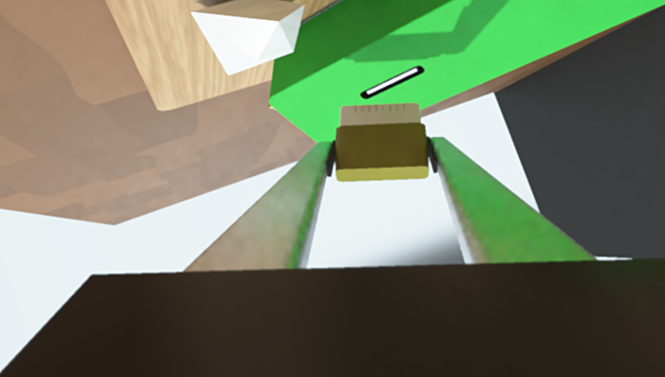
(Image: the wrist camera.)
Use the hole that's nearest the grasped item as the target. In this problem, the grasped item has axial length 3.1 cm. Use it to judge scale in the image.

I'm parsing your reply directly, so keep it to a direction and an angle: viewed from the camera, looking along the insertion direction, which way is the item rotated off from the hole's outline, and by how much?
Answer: clockwise 31°
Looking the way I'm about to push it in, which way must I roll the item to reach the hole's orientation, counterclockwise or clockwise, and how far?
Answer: Counterclockwise, 31°.
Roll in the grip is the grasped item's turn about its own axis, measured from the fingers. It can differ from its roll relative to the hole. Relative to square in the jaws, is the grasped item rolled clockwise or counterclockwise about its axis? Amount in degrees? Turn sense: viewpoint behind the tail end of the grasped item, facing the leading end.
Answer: 0 degrees
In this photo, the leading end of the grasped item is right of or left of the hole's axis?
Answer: left
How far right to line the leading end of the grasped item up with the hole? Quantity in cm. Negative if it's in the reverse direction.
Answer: 0.5
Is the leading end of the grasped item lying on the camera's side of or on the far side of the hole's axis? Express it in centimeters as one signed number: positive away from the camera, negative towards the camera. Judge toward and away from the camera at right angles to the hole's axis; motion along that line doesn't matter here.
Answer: -1.0
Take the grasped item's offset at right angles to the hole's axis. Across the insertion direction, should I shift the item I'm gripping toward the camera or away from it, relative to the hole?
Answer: I should shift it away from the camera.
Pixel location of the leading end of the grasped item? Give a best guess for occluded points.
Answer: [379, 108]
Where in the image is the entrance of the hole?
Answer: [391, 82]
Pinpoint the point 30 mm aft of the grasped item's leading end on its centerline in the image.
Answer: [382, 172]
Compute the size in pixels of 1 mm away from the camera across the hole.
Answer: 1.6
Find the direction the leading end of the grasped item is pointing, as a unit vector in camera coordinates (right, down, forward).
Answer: [0.00, -0.83, 0.55]
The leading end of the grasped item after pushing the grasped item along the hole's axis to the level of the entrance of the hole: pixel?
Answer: [378, 66]
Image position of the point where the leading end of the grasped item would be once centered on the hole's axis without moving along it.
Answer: [393, 124]
